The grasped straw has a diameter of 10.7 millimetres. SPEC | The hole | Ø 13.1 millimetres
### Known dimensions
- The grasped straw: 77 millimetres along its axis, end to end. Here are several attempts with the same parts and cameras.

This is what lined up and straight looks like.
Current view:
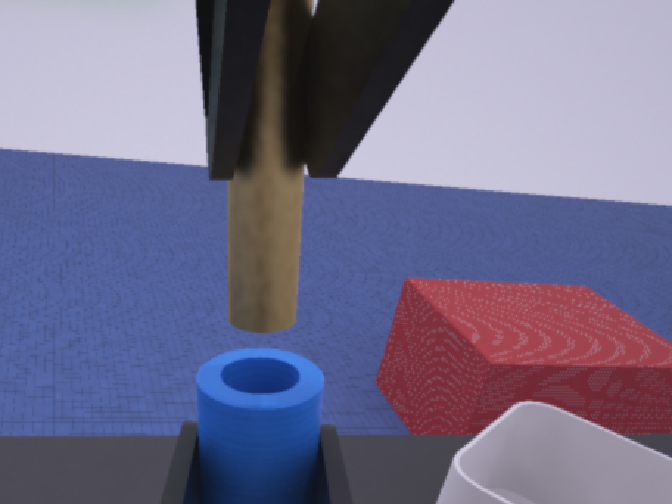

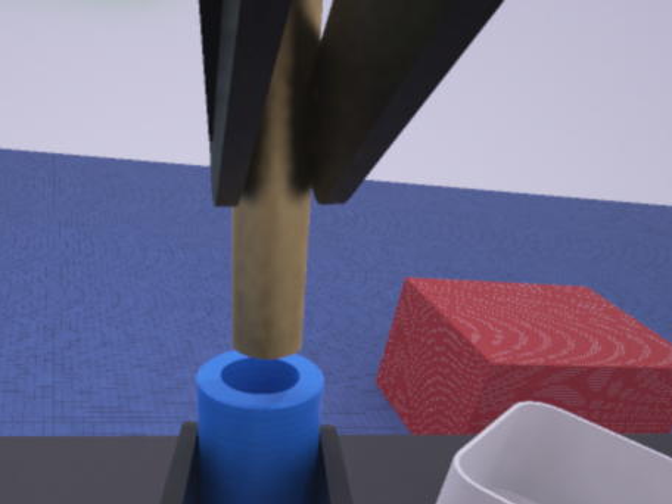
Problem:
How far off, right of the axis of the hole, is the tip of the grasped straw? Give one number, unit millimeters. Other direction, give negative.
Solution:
1
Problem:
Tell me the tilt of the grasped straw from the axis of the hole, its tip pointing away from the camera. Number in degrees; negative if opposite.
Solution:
0
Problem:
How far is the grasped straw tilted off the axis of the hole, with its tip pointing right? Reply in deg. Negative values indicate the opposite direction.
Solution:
0
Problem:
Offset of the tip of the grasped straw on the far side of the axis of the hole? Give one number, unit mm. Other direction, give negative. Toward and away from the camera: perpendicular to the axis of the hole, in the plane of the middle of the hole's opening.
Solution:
-4
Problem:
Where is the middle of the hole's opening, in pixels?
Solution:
[260, 374]
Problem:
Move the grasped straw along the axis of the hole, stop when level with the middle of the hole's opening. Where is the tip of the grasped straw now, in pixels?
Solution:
[265, 388]

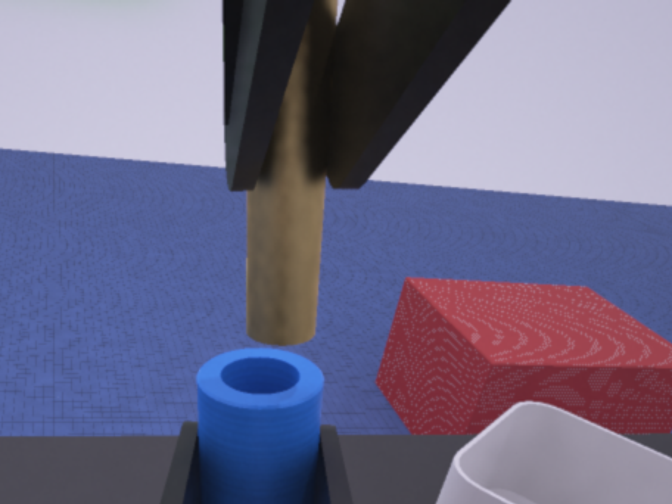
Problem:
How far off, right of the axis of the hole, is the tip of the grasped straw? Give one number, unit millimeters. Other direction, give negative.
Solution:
3
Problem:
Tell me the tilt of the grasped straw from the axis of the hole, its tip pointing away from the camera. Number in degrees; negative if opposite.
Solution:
0
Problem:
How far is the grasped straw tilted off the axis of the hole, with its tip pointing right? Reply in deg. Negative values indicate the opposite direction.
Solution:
0
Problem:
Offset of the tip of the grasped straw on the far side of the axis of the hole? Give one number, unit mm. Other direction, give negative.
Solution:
-3
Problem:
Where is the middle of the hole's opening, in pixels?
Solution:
[260, 374]
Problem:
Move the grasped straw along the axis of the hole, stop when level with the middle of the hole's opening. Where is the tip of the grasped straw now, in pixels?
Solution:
[278, 384]
